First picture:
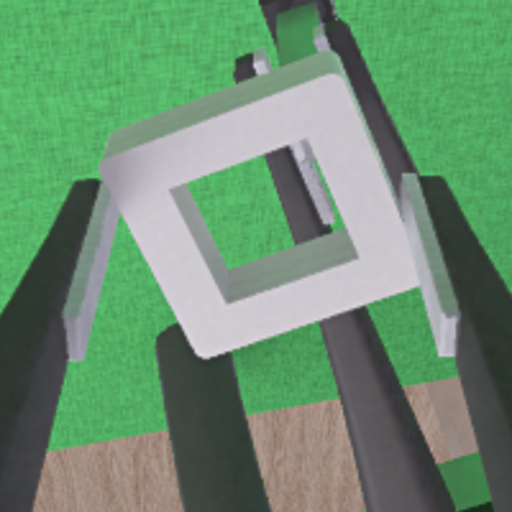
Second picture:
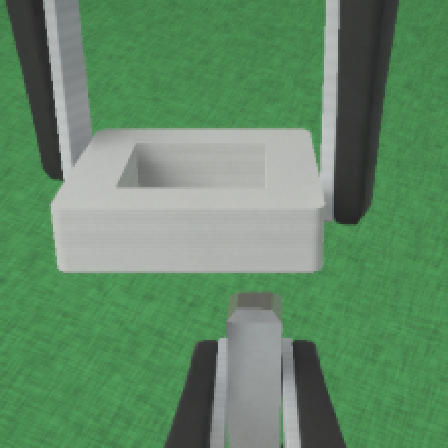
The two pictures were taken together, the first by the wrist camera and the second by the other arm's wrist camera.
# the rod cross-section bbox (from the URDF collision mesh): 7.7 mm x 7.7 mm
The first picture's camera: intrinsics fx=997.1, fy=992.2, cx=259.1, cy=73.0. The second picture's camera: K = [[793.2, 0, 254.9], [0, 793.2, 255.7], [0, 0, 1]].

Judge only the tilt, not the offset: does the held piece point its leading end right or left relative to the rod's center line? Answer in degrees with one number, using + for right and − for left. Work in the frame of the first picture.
0.0
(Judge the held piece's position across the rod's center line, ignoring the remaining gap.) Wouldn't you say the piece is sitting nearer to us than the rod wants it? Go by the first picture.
No
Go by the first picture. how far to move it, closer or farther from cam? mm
closer, 1.9 mm
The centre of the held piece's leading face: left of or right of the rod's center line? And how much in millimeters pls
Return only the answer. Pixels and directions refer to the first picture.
left, 7.6 mm
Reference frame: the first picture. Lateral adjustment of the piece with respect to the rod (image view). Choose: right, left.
Right
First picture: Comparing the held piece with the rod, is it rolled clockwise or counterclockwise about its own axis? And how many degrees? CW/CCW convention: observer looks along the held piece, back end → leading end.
counterclockwise, 2.4 degrees
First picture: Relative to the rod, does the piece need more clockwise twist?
Yes.
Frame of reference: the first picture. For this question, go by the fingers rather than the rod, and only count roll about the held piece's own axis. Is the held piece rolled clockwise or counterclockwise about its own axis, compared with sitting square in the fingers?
counterclockwise
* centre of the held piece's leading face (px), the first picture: (265, 192)
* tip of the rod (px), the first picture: (316, 137)
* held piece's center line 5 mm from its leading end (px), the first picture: (265, 211)
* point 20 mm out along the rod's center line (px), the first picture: (325, 206)
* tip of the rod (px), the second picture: (255, 300)
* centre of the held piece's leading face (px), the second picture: (198, 221)
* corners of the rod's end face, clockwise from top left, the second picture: (238, 292), (272, 292), (271, 309), (236, 308)
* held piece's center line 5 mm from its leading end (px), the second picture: (196, 187)
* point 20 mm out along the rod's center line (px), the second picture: (254, 167)
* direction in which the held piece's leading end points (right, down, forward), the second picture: [0.00, 0.90, 0.43]
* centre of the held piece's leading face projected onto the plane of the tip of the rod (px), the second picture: (201, 298)
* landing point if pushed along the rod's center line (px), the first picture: (264, 152)
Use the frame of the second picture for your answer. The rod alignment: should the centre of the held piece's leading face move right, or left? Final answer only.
right
